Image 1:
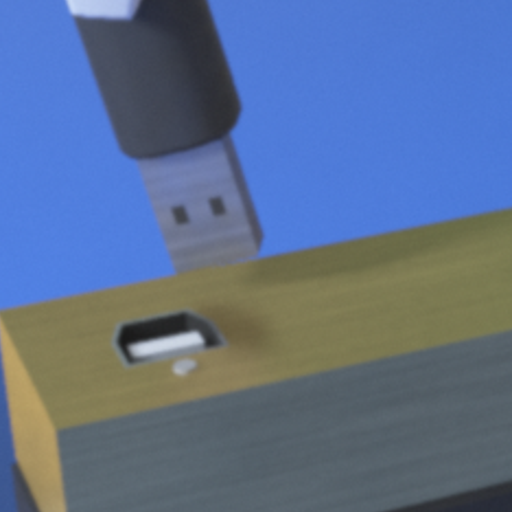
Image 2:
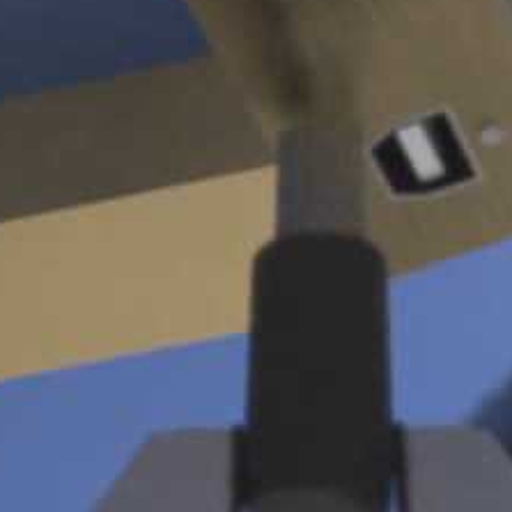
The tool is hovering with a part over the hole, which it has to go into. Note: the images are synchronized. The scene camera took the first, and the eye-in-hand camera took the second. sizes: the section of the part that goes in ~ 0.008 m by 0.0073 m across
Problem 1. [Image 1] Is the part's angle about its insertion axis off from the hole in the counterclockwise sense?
No.

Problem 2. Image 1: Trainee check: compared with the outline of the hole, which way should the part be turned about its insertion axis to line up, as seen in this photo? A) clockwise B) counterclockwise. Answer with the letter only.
B

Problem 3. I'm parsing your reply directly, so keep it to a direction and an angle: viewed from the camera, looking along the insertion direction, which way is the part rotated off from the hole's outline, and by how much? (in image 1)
clockwise 23°

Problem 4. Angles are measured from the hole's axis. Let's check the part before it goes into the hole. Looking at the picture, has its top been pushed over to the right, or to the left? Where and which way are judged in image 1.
Left

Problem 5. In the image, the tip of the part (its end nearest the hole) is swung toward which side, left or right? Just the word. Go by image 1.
right

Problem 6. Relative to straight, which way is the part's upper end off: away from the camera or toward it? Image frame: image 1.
Its upper end is off away from the camera.

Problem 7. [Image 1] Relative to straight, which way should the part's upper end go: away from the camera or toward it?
Its upper end should go toward the camera.

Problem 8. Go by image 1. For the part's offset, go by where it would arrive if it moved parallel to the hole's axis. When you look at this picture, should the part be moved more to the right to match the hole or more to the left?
left

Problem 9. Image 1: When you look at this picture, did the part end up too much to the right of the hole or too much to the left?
right

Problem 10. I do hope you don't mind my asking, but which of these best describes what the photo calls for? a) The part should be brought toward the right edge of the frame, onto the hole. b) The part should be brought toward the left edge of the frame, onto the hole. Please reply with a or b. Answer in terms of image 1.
b

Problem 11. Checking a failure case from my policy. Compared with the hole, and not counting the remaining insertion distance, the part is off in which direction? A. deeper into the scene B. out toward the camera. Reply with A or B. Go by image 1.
A

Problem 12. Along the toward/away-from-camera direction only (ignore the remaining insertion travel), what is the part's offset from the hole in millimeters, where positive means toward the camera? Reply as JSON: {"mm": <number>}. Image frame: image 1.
{"mm": -8}
